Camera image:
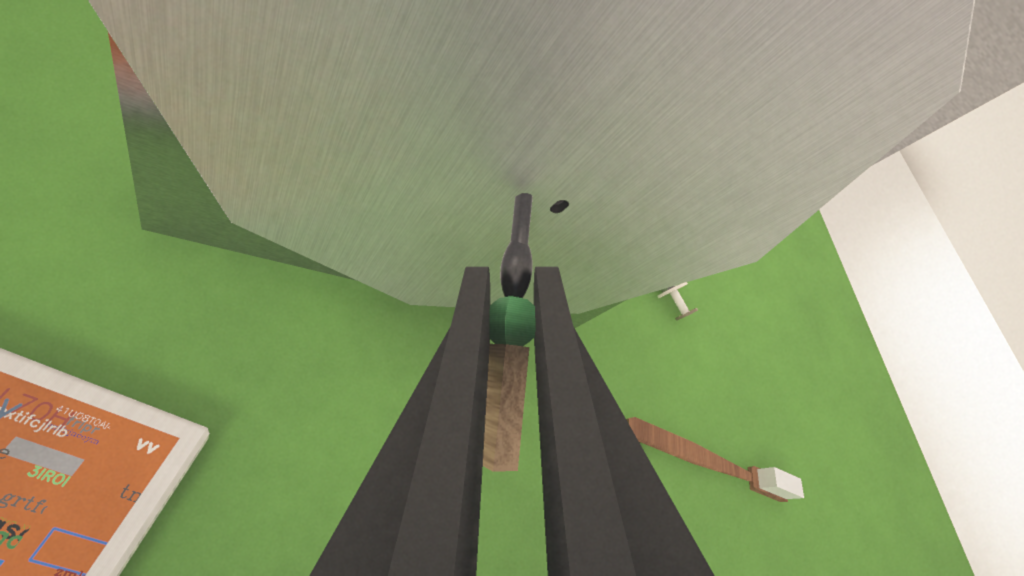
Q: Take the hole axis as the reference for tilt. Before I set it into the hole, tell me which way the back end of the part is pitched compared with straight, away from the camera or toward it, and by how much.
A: Away from the camera by 19°
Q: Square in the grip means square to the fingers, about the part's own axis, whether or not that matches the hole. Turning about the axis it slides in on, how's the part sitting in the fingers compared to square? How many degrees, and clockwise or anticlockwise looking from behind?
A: 30 degrees clockwise
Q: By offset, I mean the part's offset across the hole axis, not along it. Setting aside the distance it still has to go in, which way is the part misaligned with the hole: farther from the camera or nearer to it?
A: Nearer
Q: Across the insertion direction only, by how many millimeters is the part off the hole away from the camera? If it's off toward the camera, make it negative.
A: -7.5 mm
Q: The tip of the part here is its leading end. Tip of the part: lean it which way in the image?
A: Left
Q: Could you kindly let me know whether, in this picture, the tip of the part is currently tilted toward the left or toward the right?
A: The tip is tilted toward the right.
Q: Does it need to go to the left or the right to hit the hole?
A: right
